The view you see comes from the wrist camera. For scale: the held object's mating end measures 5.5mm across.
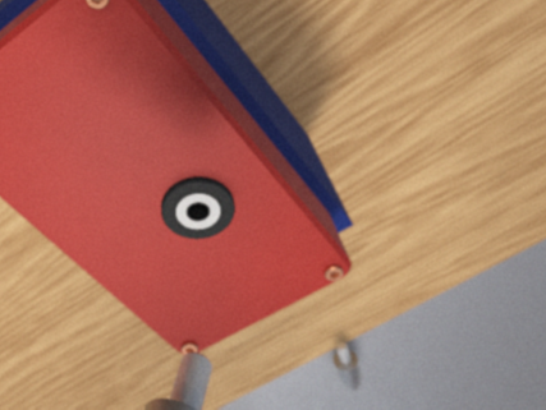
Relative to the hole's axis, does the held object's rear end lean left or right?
left
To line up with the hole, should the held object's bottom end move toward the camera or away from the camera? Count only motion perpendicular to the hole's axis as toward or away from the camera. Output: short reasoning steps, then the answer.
Leading end at (198, 358), hole at (198, 211)
Gap along the axis ≈ 41.6 mm
Pushed straight in, it lands at (186, 207)
Its miss has a component of 4.9 px toward the camera
Scale that way ≈ 3.17 px/mm
Offset = 4.9 / 3.17 = 1.5 mm
=> away
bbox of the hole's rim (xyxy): [185, 201, 210, 221]
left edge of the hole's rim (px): (185, 212)
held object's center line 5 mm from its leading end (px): (190, 385)
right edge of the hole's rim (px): (210, 210)
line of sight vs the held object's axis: 60°
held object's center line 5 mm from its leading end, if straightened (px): (200, 385)
